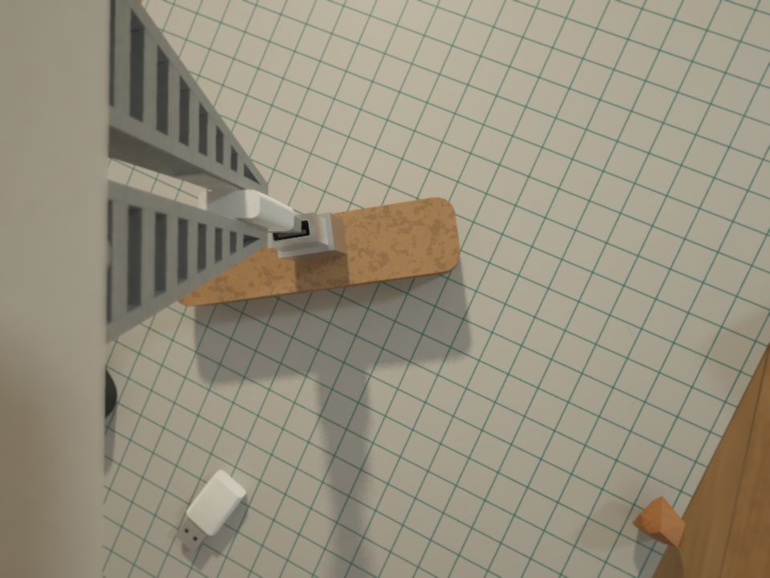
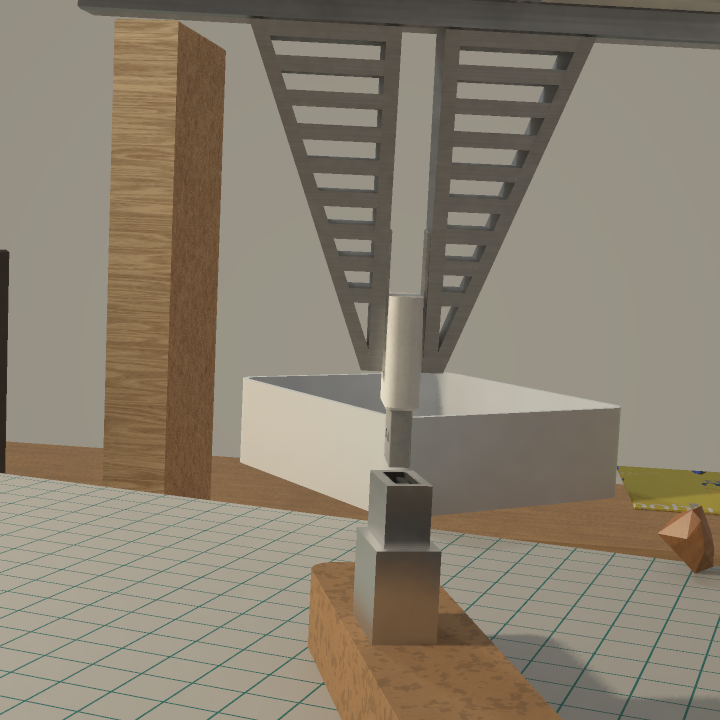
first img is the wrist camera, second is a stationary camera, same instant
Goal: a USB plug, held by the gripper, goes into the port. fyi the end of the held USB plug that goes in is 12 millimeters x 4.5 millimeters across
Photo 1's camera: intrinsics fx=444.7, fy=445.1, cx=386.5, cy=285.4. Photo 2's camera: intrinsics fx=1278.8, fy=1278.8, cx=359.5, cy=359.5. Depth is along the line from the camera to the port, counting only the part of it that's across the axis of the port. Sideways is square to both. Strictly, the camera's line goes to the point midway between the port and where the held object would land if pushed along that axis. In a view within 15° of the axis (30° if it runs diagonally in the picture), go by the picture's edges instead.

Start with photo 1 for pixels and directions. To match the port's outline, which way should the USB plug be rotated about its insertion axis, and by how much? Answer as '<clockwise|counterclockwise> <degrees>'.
counterclockwise 8
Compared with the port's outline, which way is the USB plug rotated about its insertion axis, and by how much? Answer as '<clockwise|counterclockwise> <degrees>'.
clockwise 8
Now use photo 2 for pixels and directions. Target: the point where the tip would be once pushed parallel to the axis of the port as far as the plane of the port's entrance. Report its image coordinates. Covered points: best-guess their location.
(396, 478)
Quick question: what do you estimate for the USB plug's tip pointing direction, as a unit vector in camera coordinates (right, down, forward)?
[-0.04, 0.99, 0.11]
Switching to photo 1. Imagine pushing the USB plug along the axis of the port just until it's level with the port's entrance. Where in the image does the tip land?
(287, 227)
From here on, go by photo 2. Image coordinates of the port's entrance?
(400, 477)
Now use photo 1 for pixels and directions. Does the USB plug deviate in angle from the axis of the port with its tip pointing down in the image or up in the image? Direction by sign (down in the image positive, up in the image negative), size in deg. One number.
0
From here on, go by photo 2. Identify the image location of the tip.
(396, 462)
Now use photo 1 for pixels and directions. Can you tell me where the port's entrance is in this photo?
(290, 230)
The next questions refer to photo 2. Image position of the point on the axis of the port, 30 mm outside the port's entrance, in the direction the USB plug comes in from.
(407, 335)
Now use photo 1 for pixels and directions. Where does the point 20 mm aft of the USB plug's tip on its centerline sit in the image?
(255, 214)
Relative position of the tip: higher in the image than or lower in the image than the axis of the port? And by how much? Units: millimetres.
0.6 mm higher
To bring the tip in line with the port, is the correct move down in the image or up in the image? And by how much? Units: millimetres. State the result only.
0.6 mm down
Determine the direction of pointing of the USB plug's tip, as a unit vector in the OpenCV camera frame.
[0.15, 0.02, 0.99]
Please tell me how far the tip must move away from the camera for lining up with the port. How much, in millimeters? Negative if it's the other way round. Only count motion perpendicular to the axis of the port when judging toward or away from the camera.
-1.4
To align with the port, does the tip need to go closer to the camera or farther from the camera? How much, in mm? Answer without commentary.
1.4 mm closer
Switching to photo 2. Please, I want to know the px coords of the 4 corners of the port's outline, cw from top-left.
(382, 472), (405, 472), (419, 484), (395, 483)
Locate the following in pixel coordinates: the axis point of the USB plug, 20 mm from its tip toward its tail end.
(400, 366)
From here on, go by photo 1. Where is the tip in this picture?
(283, 225)
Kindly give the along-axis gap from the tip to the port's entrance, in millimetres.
3.5
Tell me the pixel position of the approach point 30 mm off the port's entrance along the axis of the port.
(249, 215)
